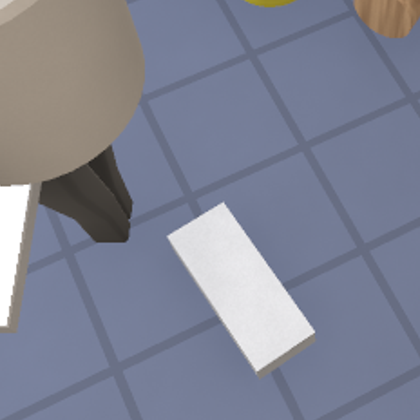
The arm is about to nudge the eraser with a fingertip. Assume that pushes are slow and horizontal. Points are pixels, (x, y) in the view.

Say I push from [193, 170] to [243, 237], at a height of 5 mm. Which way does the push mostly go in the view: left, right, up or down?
down

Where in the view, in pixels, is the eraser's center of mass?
[241, 288]

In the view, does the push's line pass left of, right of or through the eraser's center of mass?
Right of it

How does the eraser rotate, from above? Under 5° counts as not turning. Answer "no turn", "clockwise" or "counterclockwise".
clockwise
